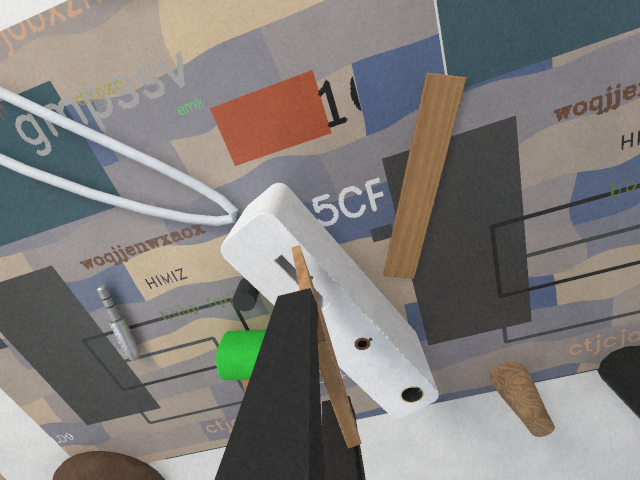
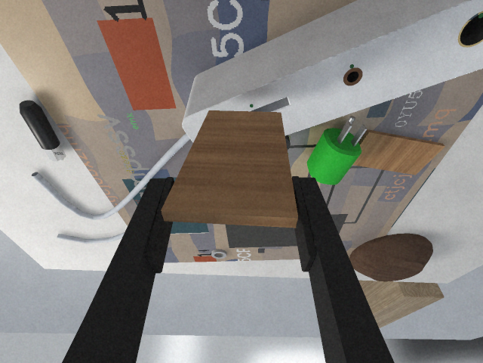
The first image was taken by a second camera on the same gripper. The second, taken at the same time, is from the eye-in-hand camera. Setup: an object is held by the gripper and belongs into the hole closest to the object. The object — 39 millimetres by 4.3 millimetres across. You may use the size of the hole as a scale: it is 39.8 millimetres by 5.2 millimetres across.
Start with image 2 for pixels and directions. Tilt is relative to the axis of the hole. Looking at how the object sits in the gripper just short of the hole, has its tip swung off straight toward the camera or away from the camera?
Its tip has swung 11° away from the camera.
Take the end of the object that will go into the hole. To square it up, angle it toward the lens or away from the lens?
Toward the lens
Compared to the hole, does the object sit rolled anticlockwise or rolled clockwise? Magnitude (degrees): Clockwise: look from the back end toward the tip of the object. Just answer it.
clockwise, 23 deg
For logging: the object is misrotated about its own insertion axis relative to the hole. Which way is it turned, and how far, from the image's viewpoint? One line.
clockwise 23 degrees
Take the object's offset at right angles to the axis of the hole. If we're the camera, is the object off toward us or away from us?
toward us
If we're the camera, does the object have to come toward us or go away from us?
away from us
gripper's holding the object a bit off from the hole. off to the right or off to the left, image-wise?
to the left
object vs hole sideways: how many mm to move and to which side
6.0 mm, right
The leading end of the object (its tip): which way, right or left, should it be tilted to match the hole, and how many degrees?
Left, 3°
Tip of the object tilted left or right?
Right
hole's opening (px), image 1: (302, 283)
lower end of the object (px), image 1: (307, 280)
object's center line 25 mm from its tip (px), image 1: (313, 304)
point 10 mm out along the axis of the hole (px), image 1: (301, 293)
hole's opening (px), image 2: (255, 114)
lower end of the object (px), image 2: (244, 114)
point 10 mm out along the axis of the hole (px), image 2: (256, 123)
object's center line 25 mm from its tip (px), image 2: (241, 135)
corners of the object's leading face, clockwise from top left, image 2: (208, 110), (281, 112), (280, 119), (209, 117)
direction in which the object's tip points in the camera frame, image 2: [0.07, -0.59, 0.80]
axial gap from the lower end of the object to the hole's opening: 0.0086 m
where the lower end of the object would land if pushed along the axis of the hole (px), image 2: (244, 106)
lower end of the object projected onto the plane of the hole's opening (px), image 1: (308, 271)
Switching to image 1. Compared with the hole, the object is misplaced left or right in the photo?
Right
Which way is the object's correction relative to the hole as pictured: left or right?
Left
